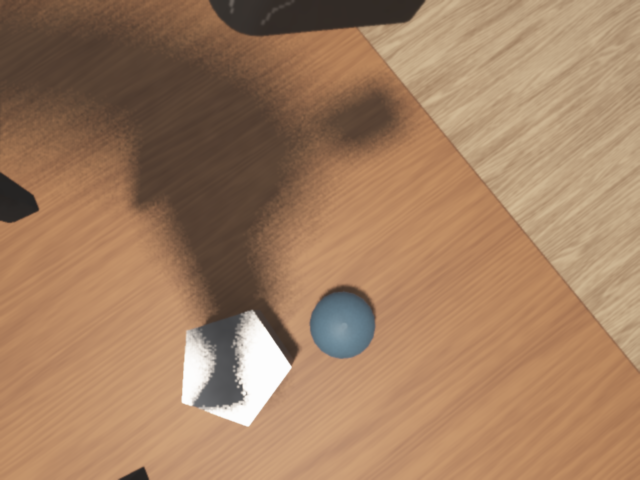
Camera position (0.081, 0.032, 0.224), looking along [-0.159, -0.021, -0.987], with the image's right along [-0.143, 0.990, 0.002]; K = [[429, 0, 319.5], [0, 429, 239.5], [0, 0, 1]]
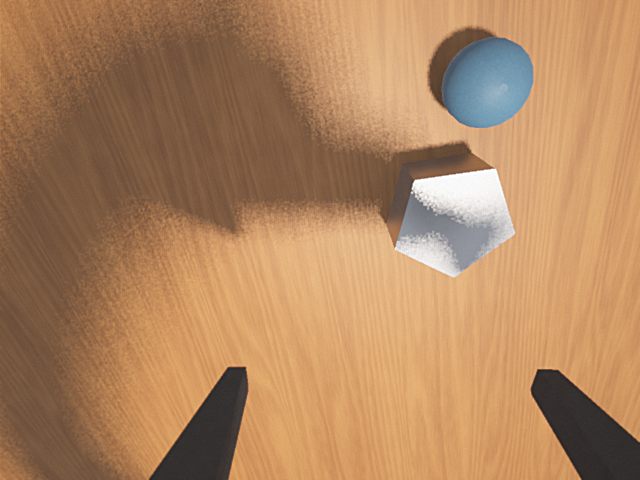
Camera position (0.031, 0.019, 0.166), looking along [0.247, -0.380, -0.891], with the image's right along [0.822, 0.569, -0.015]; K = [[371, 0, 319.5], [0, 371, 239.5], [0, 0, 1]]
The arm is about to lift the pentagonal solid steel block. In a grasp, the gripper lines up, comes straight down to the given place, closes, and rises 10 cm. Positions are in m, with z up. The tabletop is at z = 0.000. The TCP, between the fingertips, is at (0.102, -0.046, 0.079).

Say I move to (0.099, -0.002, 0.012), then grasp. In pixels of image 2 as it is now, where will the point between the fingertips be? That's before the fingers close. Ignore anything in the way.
(426, 193)

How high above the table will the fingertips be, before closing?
0.012 m

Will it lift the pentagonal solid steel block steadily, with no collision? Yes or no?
Yes
